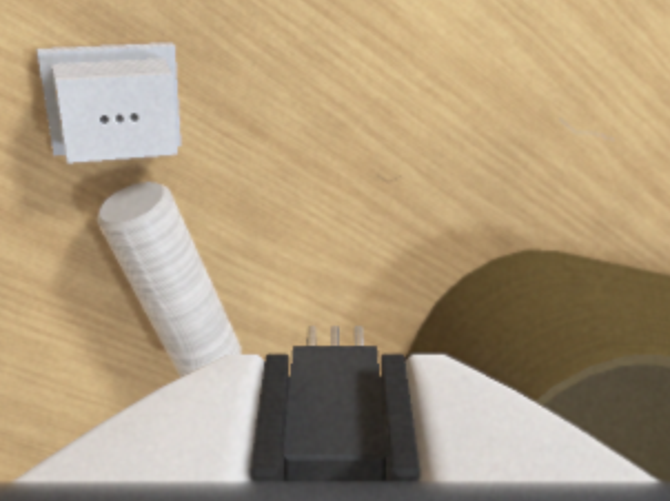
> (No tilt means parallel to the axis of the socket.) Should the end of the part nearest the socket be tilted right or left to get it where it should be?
left
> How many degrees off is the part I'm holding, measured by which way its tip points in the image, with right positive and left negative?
14°
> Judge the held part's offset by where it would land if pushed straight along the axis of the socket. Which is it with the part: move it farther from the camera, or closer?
Move it farther from the camera, 1 mm.
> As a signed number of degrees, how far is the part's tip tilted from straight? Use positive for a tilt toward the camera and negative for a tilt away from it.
-14°
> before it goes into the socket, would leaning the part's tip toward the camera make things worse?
no
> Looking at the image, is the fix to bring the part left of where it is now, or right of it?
The fix is to bring it left.
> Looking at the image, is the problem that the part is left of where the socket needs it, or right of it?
It's right of it.
